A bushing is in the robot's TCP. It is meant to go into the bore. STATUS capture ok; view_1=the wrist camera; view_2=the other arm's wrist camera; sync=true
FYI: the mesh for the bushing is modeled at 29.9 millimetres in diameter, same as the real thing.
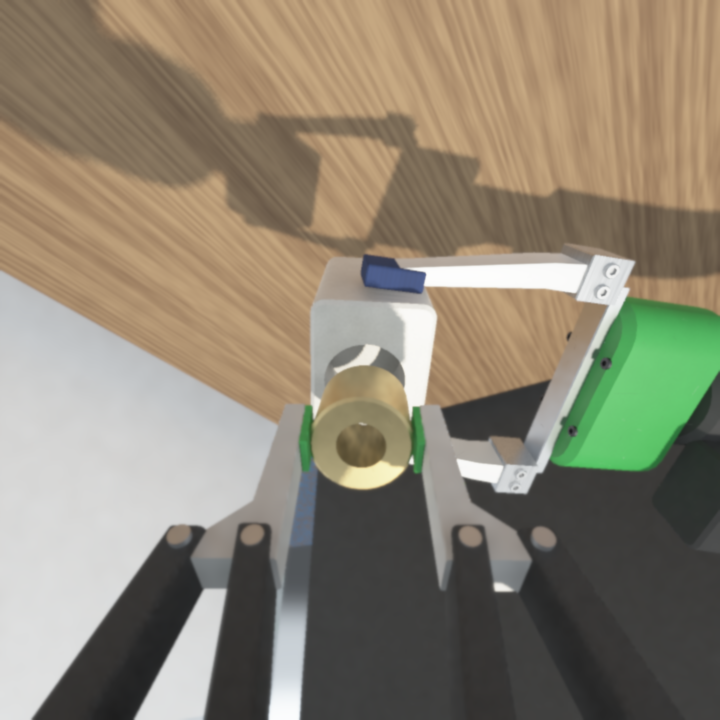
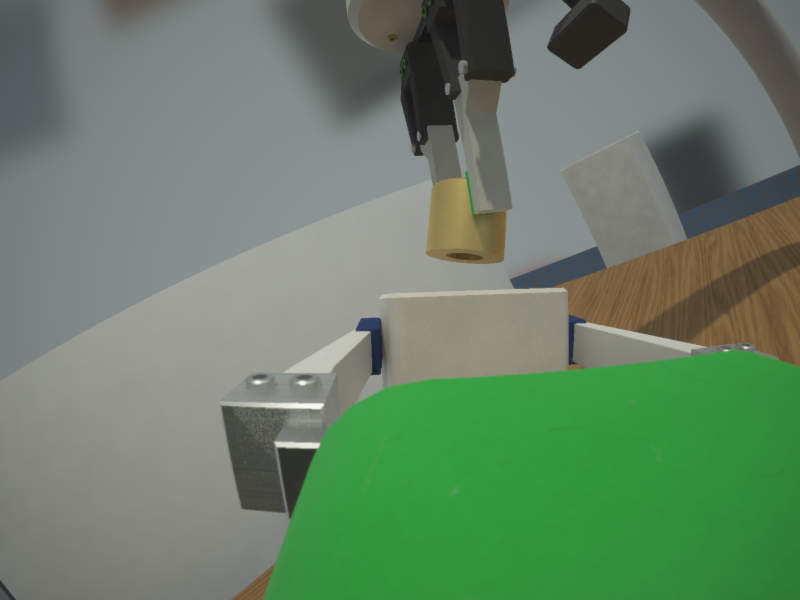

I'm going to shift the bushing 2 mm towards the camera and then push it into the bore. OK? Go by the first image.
No. Tilt the bushing's rear end 8.4° away from the camera, pivoting on its leading end. Then make that move, and slide it straight in.

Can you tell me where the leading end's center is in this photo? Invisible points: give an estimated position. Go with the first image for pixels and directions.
(364, 405)

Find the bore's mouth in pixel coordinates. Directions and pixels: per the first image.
(364, 381)

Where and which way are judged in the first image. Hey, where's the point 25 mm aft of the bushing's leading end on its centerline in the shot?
(361, 443)

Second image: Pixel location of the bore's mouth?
(471, 291)

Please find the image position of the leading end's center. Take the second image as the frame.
(464, 256)

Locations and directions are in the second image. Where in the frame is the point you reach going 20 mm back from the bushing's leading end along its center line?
(468, 206)

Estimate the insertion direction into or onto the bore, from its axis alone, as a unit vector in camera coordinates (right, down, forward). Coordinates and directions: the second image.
[0.04, 1.00, 0.00]

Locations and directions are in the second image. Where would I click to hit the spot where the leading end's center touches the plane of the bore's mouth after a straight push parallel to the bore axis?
(466, 291)

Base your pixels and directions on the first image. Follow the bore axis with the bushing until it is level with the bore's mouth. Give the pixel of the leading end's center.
(364, 386)
